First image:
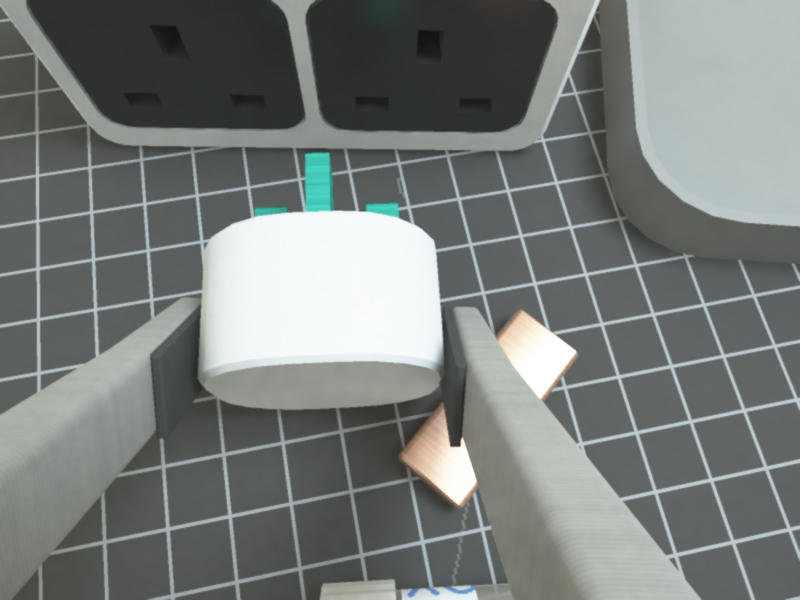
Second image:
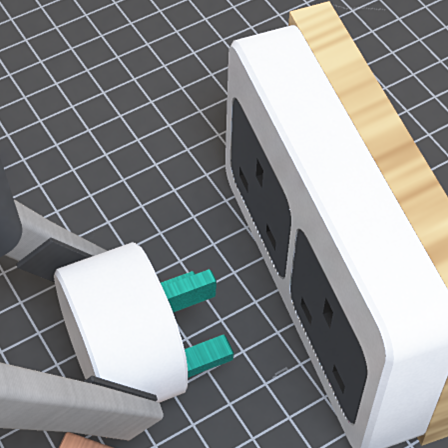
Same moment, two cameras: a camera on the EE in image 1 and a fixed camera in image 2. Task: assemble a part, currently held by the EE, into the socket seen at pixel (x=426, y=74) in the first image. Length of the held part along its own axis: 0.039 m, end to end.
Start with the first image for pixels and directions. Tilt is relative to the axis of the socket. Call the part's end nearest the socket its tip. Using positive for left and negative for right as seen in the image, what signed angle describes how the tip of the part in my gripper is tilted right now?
3°
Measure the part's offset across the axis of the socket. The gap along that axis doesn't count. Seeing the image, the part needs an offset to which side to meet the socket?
The right
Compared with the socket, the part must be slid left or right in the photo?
Right
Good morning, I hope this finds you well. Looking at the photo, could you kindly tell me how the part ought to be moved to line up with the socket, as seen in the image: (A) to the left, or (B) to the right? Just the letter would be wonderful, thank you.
B
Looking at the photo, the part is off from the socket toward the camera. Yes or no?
No
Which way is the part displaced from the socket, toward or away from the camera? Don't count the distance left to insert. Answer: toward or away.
away
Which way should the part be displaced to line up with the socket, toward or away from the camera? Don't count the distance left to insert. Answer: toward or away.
toward
